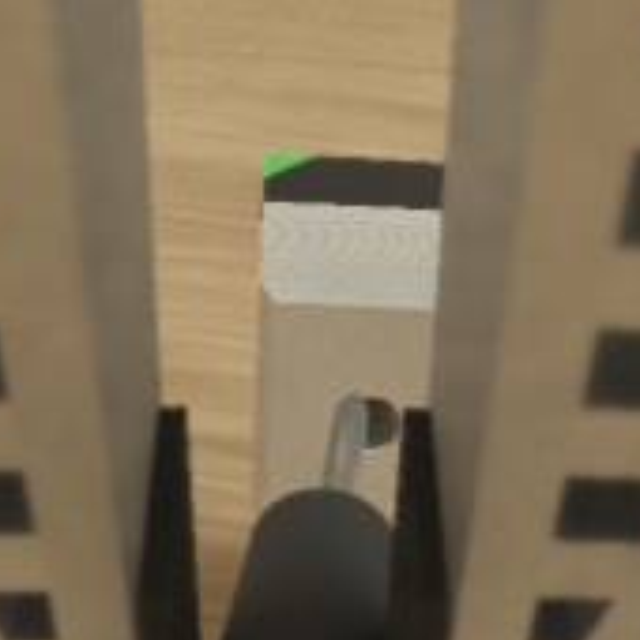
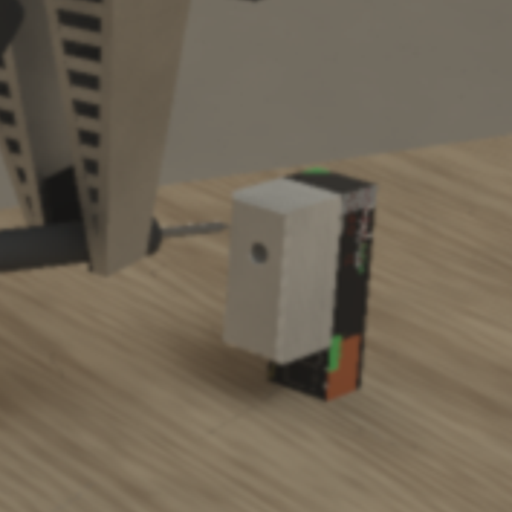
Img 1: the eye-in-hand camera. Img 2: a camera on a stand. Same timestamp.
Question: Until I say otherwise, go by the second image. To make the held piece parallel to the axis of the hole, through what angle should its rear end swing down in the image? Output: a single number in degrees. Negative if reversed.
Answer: 8
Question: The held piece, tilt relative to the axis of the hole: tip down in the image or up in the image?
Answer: Down
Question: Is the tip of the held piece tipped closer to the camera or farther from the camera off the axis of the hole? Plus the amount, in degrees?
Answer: Closer, 4°
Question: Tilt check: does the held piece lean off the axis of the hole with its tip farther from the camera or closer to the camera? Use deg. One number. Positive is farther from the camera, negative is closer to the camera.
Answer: -4
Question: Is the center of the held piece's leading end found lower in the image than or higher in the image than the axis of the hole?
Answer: Higher
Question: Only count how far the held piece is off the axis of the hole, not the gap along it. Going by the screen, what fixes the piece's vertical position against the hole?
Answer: Bring it lower
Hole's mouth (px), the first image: (370, 425)
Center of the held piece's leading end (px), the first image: (355, 392)
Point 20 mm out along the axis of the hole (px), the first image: (382, 570)
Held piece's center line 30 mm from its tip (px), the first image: (313, 610)
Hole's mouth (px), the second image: (258, 253)
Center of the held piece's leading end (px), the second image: (229, 225)
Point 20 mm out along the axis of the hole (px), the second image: (199, 272)
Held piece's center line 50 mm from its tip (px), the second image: (52, 245)
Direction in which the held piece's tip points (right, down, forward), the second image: [0.74, -0.06, 0.67]
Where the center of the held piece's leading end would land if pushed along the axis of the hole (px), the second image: (253, 218)
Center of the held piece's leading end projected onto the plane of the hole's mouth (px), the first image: (351, 341)
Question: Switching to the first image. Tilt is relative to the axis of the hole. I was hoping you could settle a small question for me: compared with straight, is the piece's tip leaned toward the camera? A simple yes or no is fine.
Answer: No
